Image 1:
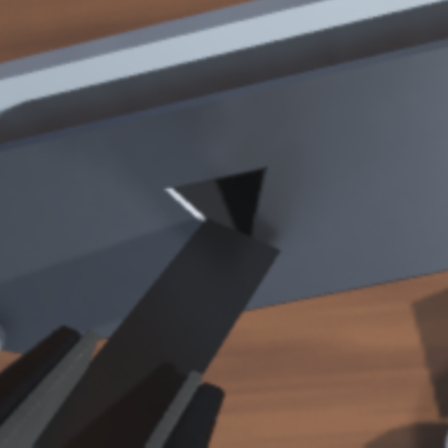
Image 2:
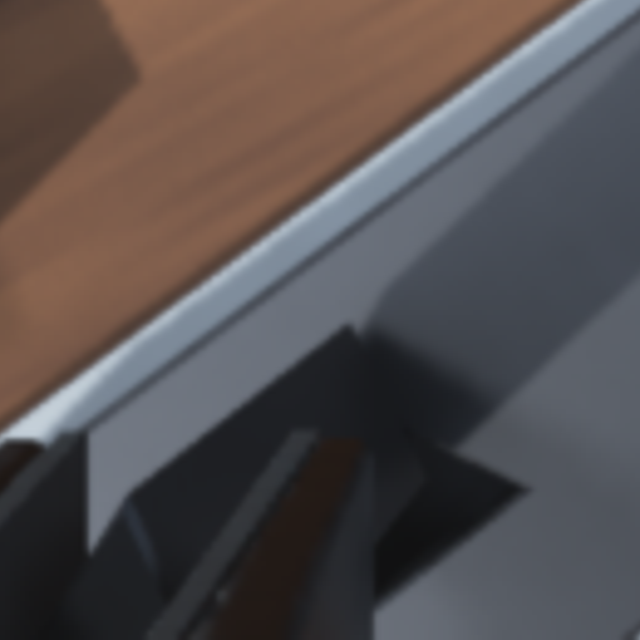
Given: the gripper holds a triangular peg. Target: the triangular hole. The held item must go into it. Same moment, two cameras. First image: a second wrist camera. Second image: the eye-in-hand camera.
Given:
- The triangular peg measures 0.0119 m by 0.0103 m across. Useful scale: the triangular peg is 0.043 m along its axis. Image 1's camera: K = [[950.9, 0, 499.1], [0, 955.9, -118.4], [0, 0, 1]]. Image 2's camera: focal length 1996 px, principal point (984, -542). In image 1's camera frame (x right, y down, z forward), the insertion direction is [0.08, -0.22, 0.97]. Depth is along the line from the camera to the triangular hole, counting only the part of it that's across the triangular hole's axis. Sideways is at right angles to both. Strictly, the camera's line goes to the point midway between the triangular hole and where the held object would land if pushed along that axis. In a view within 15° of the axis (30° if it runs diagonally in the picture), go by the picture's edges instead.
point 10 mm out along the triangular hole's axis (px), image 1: (199, 246)
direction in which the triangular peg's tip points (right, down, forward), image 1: [0.13, -0.19, 0.97]
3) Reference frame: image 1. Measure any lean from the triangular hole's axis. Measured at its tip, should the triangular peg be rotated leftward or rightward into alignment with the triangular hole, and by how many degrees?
Leftward, 3°
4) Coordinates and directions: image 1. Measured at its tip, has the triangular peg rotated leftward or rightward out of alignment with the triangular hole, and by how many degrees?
Rightward, 3°
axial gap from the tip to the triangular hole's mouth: 1.4 mm
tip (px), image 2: (344, 425)
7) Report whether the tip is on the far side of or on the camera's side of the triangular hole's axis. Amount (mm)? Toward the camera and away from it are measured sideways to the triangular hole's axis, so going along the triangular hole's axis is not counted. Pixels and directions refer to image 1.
far side, 4.5 mm
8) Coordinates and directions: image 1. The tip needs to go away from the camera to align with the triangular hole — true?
no
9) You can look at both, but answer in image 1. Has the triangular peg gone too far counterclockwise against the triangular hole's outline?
No
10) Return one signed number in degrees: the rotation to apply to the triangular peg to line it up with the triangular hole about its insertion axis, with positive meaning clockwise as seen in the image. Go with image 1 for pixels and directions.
-37
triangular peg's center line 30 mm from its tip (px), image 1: (134, 398)
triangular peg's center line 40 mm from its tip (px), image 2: (137, 624)
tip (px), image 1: (238, 251)
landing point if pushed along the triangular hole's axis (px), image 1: (241, 246)
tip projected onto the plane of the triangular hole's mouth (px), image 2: (350, 420)
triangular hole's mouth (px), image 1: (226, 206)
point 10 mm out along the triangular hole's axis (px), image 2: (358, 547)
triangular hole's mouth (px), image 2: (402, 504)
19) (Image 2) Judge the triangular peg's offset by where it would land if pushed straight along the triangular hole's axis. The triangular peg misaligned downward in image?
No
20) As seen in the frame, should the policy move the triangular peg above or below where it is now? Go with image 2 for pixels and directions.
Below
